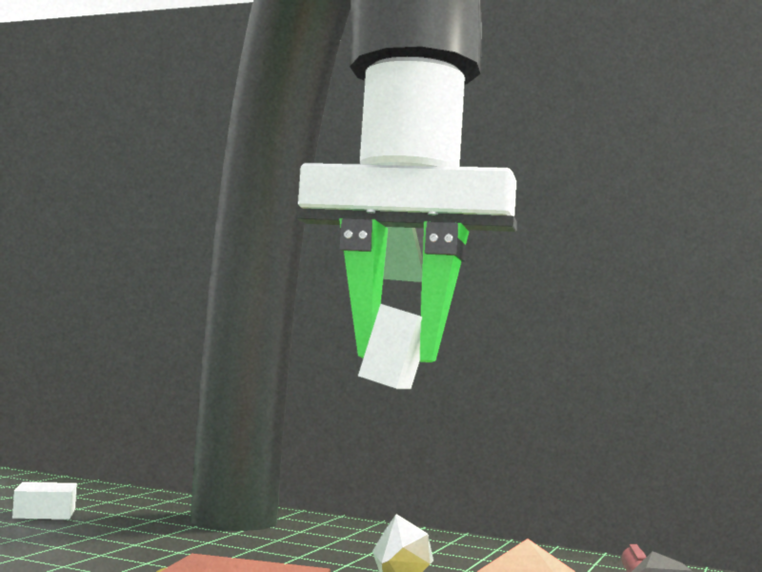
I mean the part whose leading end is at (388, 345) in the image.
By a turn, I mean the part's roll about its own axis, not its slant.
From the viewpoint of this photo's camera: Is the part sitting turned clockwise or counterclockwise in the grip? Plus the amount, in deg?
Clockwise, 14 degrees
